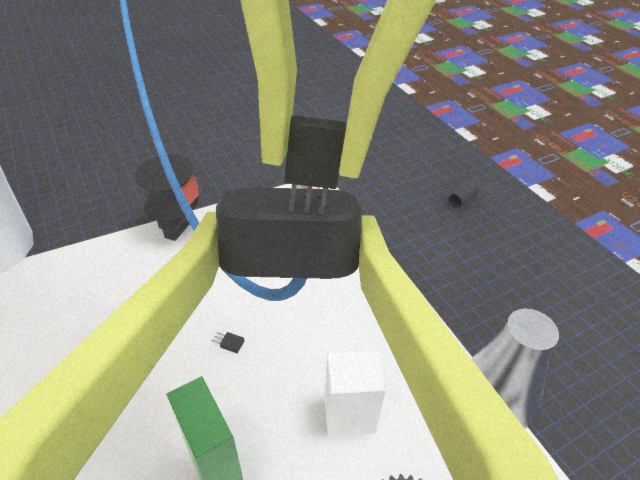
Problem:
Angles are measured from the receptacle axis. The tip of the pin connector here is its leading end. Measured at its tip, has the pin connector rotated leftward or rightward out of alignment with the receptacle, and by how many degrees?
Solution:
Leftward, 6°
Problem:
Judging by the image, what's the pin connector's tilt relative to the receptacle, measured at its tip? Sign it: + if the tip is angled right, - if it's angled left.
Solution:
-6°
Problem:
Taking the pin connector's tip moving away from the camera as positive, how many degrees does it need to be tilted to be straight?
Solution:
-9°
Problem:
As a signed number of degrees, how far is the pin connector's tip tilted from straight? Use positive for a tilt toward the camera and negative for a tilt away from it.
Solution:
-9°
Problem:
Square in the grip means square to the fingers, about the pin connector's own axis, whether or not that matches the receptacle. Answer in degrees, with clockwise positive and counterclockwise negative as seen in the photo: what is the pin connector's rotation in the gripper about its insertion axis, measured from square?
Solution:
-6°
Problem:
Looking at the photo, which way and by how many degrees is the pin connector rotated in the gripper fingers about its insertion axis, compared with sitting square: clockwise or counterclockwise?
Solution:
counterclockwise, 6°
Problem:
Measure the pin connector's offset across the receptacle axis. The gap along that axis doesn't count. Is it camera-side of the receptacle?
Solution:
Yes.
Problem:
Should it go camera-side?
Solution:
No.
